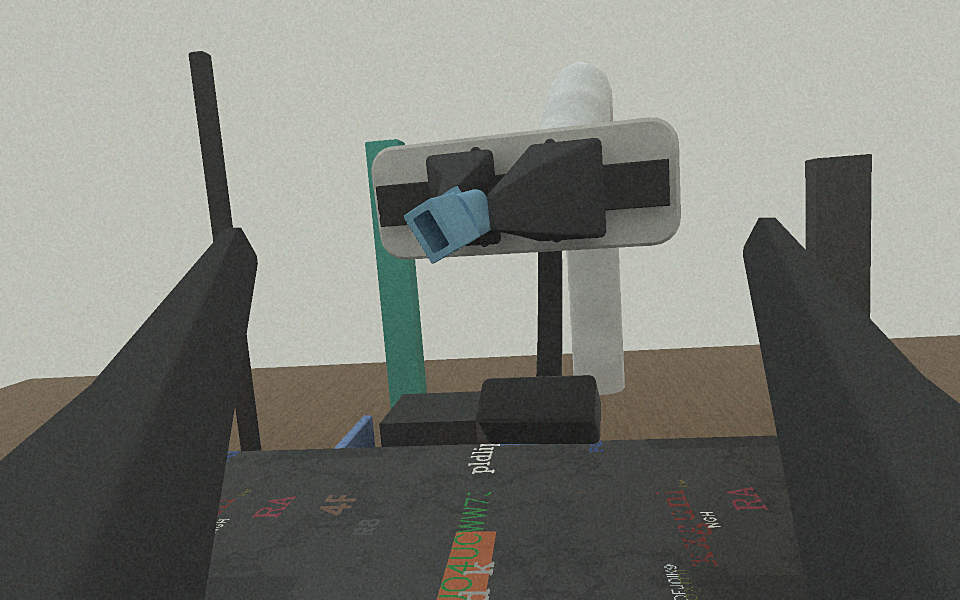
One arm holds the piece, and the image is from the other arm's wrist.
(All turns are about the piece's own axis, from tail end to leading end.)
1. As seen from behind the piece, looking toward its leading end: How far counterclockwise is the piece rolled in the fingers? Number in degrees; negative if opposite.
-26.2
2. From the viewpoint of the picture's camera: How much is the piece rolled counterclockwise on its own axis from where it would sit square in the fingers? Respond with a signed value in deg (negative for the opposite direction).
26.2
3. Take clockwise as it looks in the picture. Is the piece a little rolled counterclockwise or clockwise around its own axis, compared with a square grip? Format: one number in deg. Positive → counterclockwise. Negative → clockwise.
26.2
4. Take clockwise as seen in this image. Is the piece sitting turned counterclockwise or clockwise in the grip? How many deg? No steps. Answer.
Counterclockwise, 26.2 deg
